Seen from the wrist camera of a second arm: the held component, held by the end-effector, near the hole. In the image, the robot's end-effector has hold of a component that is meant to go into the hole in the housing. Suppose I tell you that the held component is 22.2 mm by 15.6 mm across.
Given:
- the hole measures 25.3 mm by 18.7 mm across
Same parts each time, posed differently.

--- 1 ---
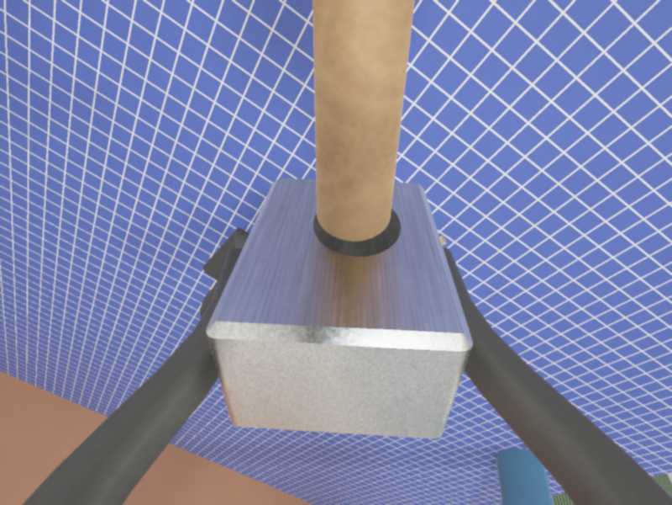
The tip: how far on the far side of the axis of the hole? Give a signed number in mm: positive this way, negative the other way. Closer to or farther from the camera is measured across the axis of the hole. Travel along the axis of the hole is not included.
+1

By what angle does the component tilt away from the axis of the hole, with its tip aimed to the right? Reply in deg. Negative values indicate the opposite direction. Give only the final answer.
0.0

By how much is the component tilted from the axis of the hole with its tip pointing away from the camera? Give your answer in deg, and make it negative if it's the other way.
0.0

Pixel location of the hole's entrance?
[357, 222]

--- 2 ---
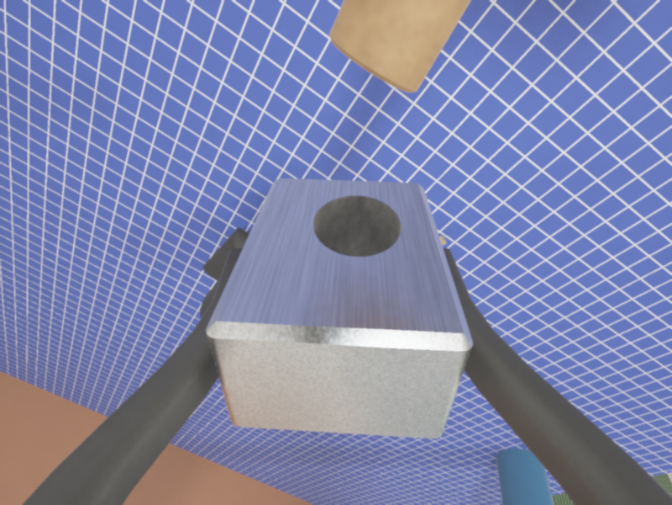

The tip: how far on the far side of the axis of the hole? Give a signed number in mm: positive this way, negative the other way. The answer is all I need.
-2

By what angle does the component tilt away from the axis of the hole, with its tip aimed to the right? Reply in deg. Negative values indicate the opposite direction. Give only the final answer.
-26.3

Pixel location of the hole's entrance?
[357, 222]

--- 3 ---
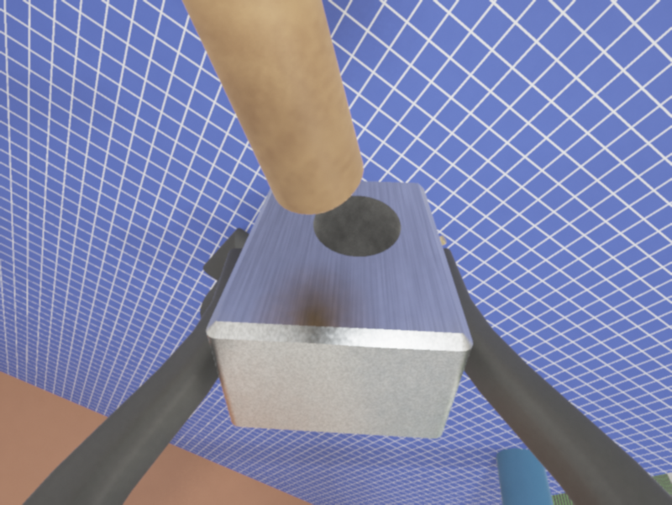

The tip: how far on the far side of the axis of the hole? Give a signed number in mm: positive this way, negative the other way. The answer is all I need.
-11

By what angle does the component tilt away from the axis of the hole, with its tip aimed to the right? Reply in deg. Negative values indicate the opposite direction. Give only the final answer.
+16.1

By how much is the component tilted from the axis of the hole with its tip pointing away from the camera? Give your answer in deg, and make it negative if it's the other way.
+8.2

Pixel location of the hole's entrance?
[357, 222]

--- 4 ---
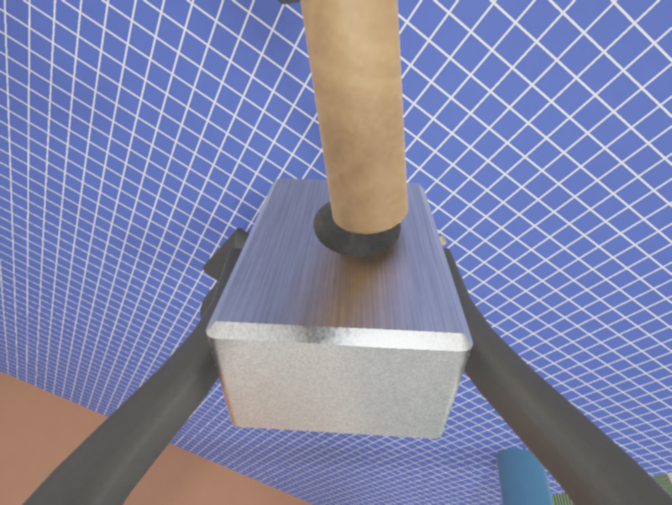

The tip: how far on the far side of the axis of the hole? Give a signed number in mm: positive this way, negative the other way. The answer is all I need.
0

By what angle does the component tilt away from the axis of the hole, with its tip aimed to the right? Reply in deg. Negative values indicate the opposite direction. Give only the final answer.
+9.2

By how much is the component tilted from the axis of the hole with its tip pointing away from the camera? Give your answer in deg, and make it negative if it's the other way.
-7.5

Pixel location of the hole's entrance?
[357, 222]
